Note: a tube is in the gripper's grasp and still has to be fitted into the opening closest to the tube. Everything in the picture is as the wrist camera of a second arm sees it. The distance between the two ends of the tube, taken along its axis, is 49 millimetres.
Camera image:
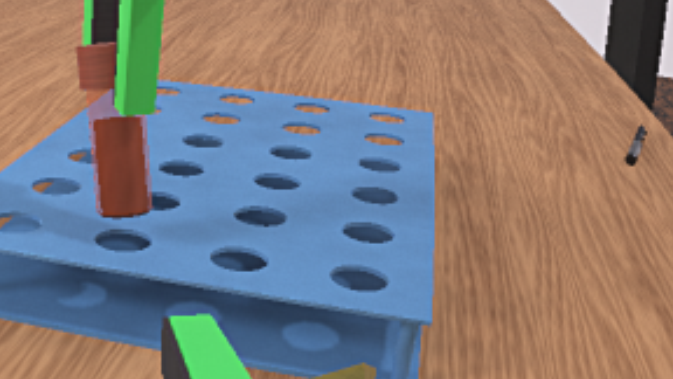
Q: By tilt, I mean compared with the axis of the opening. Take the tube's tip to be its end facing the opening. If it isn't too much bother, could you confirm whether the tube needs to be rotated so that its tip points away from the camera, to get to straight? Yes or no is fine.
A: Yes

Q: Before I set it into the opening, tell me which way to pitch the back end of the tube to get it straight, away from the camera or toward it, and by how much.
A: Toward the camera by 10°

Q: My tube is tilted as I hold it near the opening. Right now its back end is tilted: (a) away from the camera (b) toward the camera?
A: a

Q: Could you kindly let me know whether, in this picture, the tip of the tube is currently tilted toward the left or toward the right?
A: The tip is tilted toward the right.

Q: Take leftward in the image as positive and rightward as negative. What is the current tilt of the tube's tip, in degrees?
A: -7°
